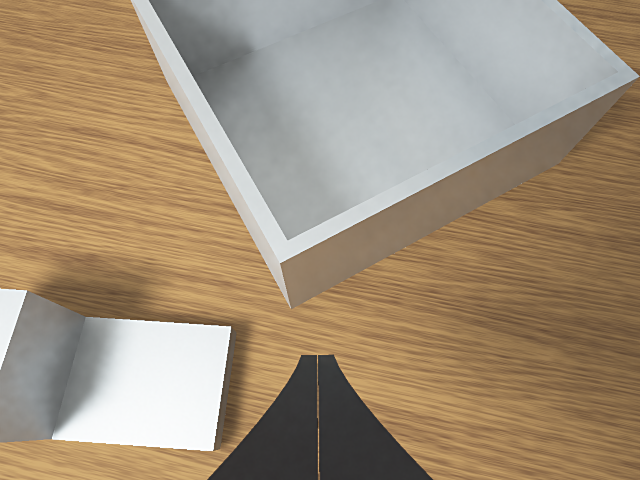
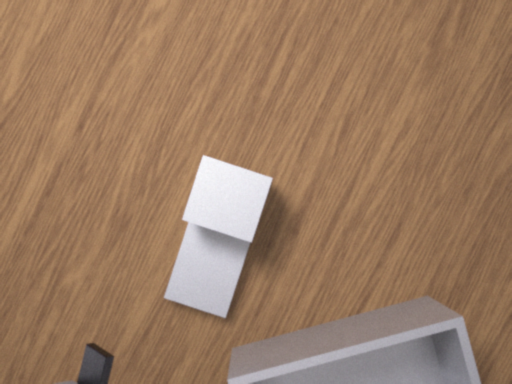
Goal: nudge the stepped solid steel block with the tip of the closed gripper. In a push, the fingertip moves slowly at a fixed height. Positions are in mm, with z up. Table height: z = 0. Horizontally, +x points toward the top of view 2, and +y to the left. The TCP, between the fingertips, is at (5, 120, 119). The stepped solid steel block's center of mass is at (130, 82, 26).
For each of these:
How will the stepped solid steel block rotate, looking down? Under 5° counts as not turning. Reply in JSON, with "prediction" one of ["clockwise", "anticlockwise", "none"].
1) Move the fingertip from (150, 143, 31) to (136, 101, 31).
{"prediction": "none"}
